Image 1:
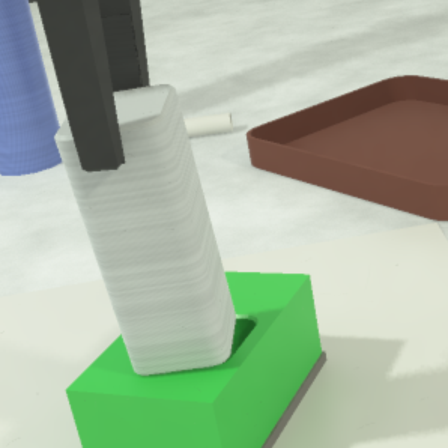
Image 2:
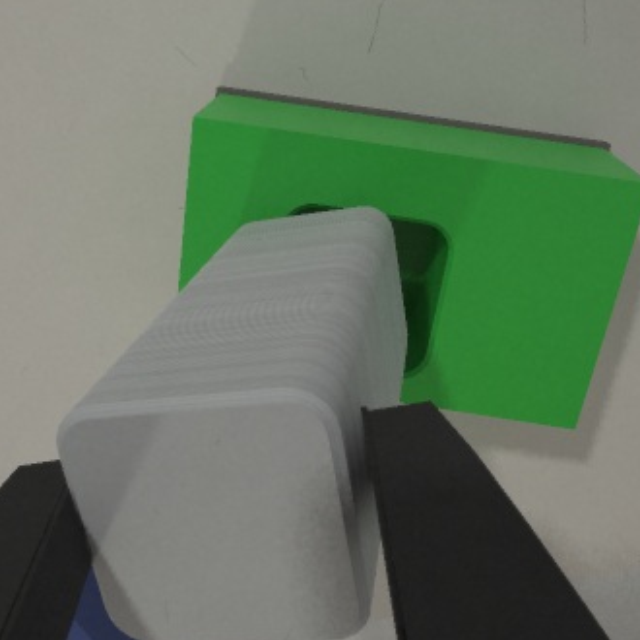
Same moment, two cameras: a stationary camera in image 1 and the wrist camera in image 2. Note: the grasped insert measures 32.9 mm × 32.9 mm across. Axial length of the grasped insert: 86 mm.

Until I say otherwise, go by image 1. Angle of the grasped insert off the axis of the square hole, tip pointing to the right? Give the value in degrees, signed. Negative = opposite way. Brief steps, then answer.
Tip at (187, 344)
50 mm back along its center line: (148, 216)
If it were straight, that would be at (156, 209)
The difference has a component of 9.6 px to the left
At about 3.19 px/mm, that's 9.6 / 3.19 = 3.0 mm
Its rear end leans asin(3.0 / 50) = 3° that way, so its tip points to the right
Final answer: 3
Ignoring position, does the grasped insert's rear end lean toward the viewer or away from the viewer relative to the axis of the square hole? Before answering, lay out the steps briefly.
Tip at (187, 344)
50 mm back along its center line: (148, 216)
If it were straight, that would be at (156, 209)
The difference has a component of 4.3 px toward the viewer
At about 1.09 px/mm, that's 4.3 / 1.09 = 3.9 mm
Its rear end leans asin(3.9 / 50) = 4° that way, so its tip points away from the viewer
Final answer: toward
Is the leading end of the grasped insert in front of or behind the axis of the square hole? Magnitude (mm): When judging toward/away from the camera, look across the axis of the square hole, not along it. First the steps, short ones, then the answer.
Image 1: tip at (187, 344), square hole at (198, 338)
Image 2: tip at (320, 291), square hole at (357, 294)
Let g be the gap along the axis, d the offset away from image 1's camera, and s the offset to the right in image 1
s ≈ -4.3 mm
In image 1 it looks -1.2 mm out along the axis: 0.88 g + 0.47 d = -1.2
In image 2 it looks -7.5 mm across the axis (right is positive): 0.91 d + 0.4 s = -7.5
Solving: g = 2.0 mm, d = -6.4 mm
Final answer: in front, 6.4 mm
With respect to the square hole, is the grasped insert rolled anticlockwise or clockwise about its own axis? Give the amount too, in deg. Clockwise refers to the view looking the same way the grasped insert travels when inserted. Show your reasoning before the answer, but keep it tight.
Across its tip, its midline runs from (143, 350) to (230, 338)
Matched to the square hole, that would run from (148, 342) to (227, 346)
So it's rolled about 18° anticlockwise
Final answer: anticlockwise, 18°
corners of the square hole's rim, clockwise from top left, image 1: (178, 312), (260, 317), (221, 366), (134, 360)
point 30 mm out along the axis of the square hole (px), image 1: (181, 260)
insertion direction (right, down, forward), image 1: [0.14, 0.89, 0.43]
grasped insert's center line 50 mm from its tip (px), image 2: (273, 395)
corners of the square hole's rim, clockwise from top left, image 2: (288, 204), (454, 229), (421, 379), (267, 355)
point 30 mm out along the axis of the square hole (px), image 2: (356, 354)
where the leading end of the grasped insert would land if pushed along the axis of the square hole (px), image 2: (320, 288)
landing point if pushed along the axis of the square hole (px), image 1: (188, 349)
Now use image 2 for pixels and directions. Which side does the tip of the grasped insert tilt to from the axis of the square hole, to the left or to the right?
right
